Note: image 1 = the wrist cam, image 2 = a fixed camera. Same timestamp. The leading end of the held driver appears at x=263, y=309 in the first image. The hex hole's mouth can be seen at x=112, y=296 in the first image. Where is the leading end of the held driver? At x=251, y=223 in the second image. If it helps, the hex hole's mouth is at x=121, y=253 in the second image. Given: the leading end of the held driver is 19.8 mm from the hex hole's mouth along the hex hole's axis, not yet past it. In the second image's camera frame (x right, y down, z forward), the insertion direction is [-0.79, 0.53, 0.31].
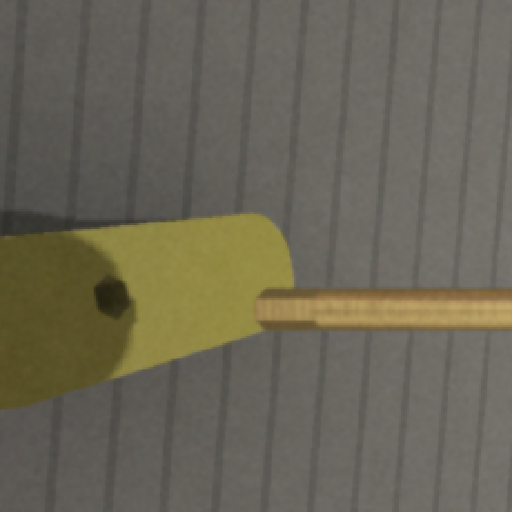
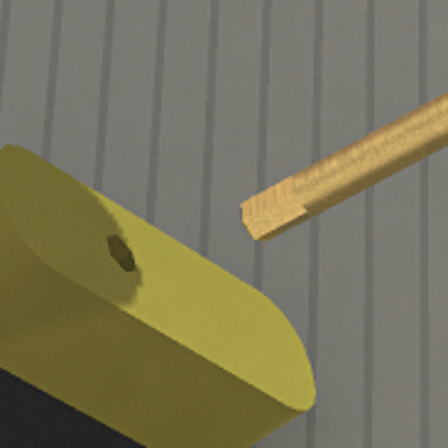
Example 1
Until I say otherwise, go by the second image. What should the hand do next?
Tilt the held driver's back end 5° toward the top of the picture, pivoting on its tip. Turn it 9° counterclockwise, as seen from its back end. Shift the held driver 7.2 mm toward the top of the picture and 1.2 mm to the near side. Then guide it straight in.
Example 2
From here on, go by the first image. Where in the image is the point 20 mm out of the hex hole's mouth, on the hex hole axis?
x=236, y=286
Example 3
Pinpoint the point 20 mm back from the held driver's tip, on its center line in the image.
x=387, y=309
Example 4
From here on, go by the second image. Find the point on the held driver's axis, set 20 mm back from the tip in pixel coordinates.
x=361, y=164
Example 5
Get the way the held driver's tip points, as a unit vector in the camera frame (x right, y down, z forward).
[-0.83, 0.45, 0.34]
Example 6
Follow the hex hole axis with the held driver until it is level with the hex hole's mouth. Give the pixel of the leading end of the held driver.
x=150, y=291
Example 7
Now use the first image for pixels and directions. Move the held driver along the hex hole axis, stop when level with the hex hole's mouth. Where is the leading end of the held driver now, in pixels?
x=146, y=319
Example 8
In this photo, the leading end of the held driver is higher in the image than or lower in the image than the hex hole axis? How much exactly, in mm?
3.9 mm lower
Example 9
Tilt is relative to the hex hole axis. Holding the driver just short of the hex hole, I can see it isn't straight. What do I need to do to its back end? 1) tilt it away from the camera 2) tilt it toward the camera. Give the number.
2
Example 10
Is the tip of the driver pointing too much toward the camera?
Yes
